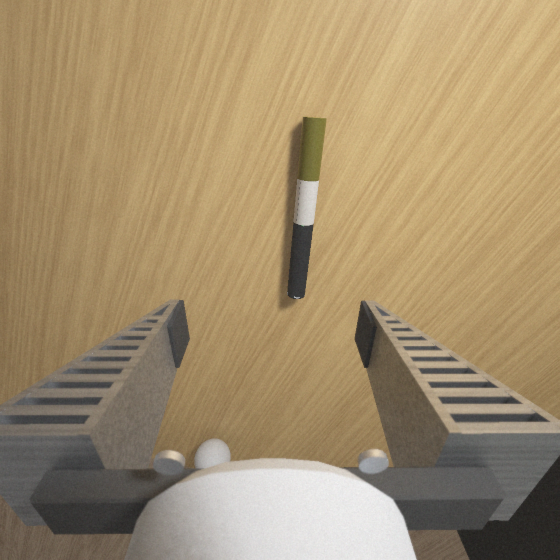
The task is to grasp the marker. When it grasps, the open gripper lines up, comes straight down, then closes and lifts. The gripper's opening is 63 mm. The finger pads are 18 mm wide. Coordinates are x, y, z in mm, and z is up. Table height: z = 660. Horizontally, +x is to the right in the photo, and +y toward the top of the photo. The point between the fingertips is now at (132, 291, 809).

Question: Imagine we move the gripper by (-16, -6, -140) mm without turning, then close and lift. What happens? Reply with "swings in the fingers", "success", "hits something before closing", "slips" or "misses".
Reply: hits something before closing

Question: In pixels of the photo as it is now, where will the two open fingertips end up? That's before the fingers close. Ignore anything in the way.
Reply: (212, 216) and (293, 217)

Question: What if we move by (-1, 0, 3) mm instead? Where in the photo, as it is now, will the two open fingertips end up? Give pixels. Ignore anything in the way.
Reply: (181, 325) and (356, 326)

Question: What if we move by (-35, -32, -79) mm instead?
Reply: (169, 285) and (268, 286)
